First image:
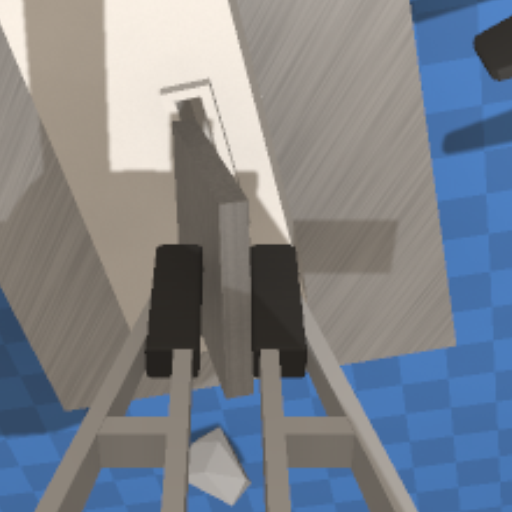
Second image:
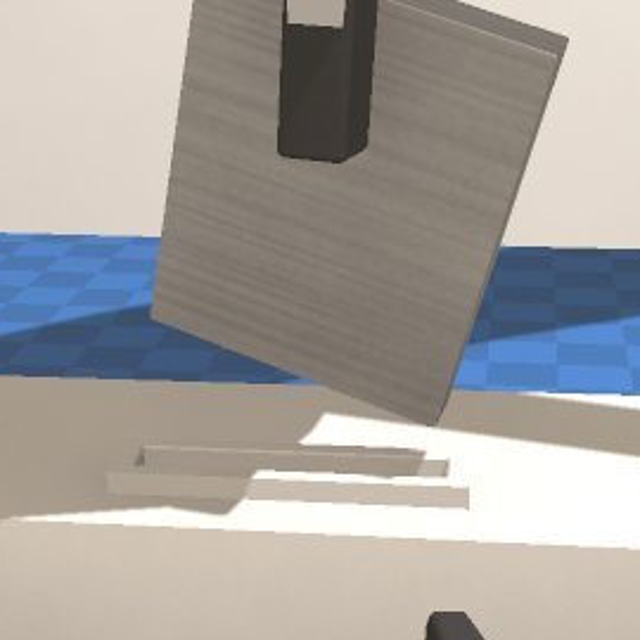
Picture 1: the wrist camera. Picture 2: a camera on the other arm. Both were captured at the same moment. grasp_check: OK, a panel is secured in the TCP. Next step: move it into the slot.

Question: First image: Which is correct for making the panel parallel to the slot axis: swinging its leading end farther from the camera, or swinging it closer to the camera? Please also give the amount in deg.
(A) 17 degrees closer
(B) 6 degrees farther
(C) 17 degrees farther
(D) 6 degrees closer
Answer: A
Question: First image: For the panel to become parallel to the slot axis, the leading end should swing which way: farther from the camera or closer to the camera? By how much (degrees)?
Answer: 17 degrees closer
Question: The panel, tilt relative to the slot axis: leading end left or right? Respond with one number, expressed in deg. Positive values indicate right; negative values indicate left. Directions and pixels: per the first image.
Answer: -12
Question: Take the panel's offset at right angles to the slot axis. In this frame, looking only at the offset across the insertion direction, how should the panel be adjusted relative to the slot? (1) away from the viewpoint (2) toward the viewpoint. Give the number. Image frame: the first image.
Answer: 2
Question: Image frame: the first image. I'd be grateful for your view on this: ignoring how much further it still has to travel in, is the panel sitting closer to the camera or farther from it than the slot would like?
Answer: farther
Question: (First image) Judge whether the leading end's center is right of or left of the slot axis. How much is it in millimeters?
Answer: 4.7 mm left
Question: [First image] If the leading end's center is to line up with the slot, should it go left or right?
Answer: right
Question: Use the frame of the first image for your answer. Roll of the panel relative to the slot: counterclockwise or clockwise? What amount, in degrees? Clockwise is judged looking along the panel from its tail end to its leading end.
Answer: 13 degrees clockwise
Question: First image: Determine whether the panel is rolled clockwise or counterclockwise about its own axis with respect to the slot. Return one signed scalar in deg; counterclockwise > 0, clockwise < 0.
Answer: -13
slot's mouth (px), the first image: (208, 166)
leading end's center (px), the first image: (187, 199)
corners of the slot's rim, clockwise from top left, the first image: (174, 102), (200, 97), (238, 223), (215, 228)
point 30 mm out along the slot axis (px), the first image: (207, 251)
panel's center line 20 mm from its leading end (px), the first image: (204, 235)
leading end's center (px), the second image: (296, 362)
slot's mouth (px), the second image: (290, 461)
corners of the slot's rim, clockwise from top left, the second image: (143, 446), (447, 457), (446, 477), (133, 464)
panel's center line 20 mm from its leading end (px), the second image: (328, 225)
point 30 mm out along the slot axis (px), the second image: (289, 226)
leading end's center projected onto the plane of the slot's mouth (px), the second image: (296, 446)
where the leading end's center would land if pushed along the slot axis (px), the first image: (188, 168)
